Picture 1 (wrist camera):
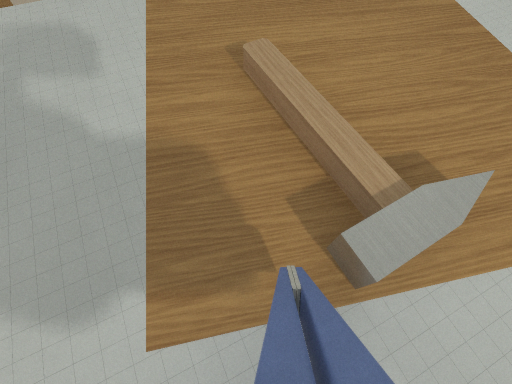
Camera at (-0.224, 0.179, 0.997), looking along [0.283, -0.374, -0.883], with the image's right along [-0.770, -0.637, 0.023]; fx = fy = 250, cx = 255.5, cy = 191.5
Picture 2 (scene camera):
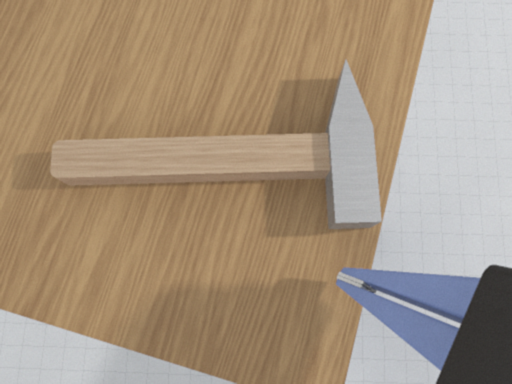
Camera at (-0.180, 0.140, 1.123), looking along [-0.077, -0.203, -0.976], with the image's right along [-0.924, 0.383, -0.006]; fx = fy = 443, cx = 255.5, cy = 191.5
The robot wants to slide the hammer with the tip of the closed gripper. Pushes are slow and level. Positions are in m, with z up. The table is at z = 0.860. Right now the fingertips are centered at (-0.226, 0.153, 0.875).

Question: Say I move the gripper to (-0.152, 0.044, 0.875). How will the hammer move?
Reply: It slides, and turns clockwise by about 10° (seen from above).

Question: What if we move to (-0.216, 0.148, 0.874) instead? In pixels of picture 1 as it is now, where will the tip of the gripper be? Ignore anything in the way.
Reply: (277, 256)
